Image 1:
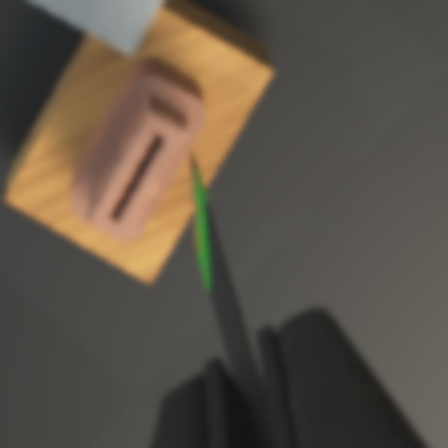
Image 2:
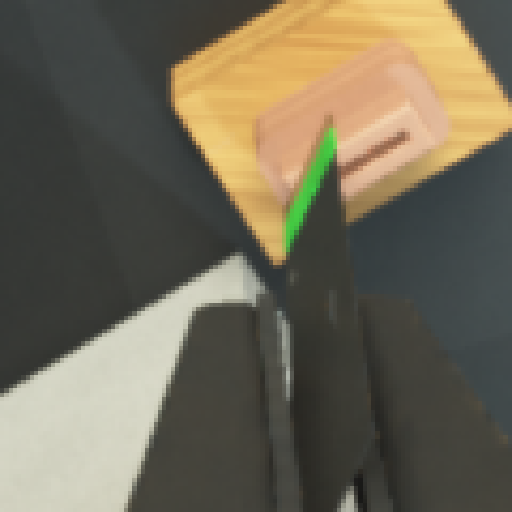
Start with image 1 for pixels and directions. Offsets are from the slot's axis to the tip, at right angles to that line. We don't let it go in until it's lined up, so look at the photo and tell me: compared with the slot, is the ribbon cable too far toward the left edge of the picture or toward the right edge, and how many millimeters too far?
Toward the right edge, 5.7 mm
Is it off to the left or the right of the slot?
right
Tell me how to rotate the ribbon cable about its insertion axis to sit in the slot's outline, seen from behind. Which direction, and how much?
Clockwise, 33 degrees
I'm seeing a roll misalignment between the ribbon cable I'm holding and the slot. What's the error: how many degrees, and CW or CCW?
33° CCW
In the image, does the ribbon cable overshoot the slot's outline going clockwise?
No.
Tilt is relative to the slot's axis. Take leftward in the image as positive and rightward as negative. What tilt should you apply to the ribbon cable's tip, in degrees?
-5°
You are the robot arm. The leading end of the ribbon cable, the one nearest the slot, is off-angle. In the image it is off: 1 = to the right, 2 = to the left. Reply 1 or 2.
2
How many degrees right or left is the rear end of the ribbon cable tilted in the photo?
5° right.
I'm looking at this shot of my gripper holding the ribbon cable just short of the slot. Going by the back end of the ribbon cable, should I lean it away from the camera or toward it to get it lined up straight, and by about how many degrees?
Toward the camera, 3°
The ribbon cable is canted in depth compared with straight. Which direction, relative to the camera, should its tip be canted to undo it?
Away from the camera
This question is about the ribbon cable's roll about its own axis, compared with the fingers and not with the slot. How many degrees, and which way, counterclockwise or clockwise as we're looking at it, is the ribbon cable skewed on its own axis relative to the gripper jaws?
29 degrees clockwise
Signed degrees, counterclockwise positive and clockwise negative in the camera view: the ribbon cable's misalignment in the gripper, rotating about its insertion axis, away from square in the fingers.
-29°
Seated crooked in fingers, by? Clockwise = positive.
+29°
